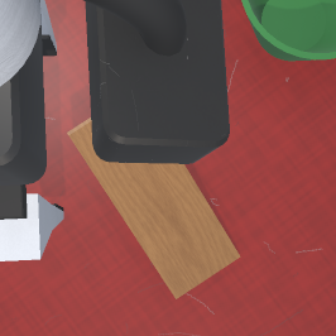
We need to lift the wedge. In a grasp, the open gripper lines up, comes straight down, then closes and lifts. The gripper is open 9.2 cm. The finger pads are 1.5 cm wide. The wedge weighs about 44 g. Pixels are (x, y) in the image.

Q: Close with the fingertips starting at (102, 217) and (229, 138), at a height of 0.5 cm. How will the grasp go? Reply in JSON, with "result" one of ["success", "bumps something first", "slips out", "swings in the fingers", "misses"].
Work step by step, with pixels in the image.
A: Way in: clear.
The fingers overlap it by 1.0 cm from their tips.
Width at the pads: 4.7 cm
Once gripped, the pads press on it head-on.
Weight: about 44 g
Center of mass: (143, 178), 0.7 cm horizontally from the middle of where it's gripped
The pads can hold that.
Answer: {"result": "success"}
